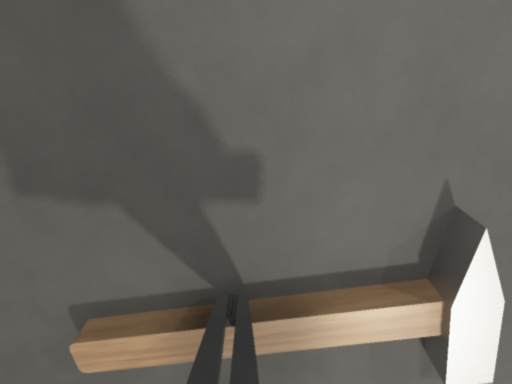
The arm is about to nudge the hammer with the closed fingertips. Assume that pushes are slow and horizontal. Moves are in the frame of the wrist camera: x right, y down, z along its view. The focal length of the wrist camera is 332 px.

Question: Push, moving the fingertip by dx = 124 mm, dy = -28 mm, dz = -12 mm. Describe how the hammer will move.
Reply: It slides, and turns clockwise by about 35° (seen from above).
